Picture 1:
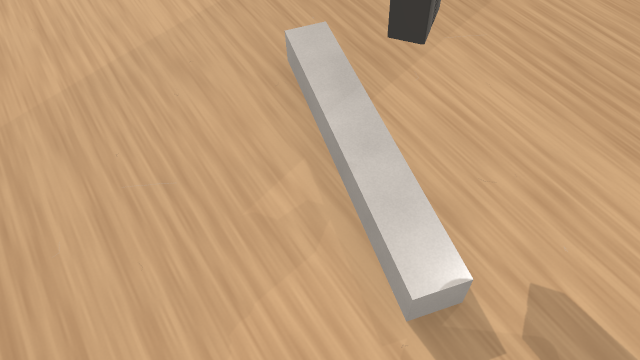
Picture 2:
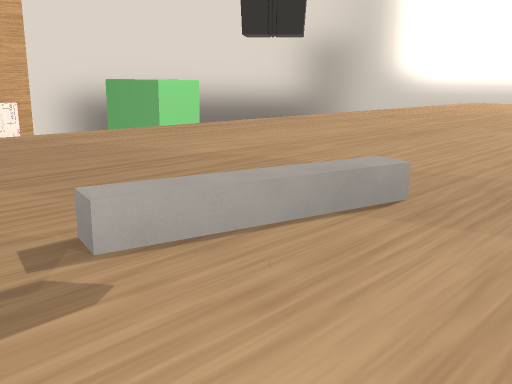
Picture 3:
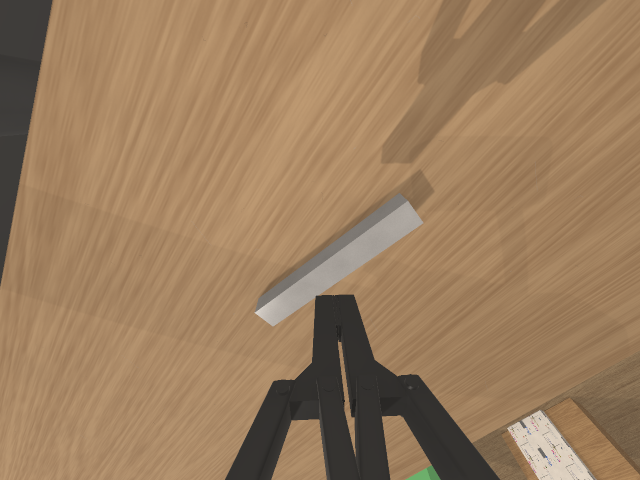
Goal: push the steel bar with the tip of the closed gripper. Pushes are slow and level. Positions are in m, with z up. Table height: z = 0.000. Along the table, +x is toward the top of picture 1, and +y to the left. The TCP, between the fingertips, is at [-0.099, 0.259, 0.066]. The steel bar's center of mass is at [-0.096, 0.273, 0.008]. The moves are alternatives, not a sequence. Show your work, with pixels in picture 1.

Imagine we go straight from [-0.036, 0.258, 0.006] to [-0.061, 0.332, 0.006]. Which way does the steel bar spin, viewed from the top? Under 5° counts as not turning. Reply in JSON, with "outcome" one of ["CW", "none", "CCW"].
Center of mass: [358, 143]
Path: [385, 51] to [221, 90]
Looking along the push, its line passes 0.052 m right of the center of mass.
Pushing on the right turns it counterclockwise.
Answer: {"outcome": "CCW"}

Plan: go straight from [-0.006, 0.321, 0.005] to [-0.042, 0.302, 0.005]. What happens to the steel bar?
Center of mass: [358, 143]
Path: [256, 17] to [291, 63]
The line of the push goes through the center of mass.
That leaves almost no lever to turn it.
Answer: It slides along with almost no turn.

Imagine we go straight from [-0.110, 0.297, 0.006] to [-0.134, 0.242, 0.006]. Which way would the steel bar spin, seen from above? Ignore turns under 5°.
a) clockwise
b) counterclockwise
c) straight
Center of mass: [358, 143]
Path: [296, 176] to [452, 229]
Looking along the push, its line passes 0.023 m right of the center of mass.
Pushing on the right turns it counterclockwise.
Answer: b

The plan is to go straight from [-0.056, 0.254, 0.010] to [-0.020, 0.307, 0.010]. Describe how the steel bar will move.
Center of mass: [358, 143]
Path: [397, 72] to [281, 25]
Looking along the push, its line passes 0.043 m right of the center of mass.
Pushing on the right turns it counterclockwise.
Answer: It slides, and turns counterclockwise by about 15° (seen from above).

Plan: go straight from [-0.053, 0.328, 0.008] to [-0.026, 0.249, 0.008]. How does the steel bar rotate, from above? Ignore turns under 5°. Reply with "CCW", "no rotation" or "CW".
Center of mass: [358, 143]
Path: [231, 74] to [401, 34]
Looking along the push, its line passes 0.058 m left of the center of mass.
Pushing on the left turns it clockwise.
Answer: CW
